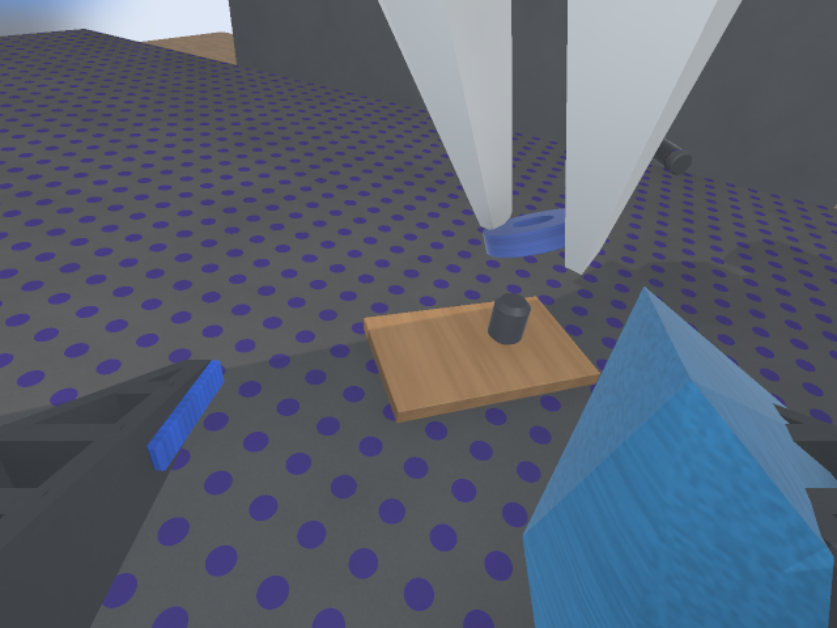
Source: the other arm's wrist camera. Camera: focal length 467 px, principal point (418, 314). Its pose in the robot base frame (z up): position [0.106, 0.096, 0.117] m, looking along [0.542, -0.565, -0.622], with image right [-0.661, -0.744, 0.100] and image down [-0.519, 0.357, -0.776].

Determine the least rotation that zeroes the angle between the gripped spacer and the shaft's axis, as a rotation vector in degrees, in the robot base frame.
[1, -28, 0]

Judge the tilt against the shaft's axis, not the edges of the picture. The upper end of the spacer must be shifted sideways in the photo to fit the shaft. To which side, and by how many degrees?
Right, 25°

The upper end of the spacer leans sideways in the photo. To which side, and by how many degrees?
Left, 25°

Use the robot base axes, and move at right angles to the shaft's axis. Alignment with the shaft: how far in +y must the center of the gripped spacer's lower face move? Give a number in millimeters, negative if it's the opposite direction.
+1.4

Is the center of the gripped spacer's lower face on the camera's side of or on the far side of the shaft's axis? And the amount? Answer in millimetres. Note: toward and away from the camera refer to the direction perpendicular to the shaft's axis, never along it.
0.7 mm to the far side

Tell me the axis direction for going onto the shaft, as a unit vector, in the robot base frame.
[0.00, 0.00, -1.00]

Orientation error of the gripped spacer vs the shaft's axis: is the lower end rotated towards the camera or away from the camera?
Towards

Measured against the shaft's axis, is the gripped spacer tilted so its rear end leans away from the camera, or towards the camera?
Away

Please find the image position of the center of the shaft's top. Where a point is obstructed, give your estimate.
(514, 300)

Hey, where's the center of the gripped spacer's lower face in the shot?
(536, 242)

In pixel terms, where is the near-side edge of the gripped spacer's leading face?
(527, 256)

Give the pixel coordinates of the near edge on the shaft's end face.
(512, 307)

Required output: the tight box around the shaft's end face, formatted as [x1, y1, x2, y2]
[501, 292, 526, 308]

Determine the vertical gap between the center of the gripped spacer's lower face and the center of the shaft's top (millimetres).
23.2

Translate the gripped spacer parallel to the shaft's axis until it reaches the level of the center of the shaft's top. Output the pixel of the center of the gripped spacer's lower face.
(519, 300)
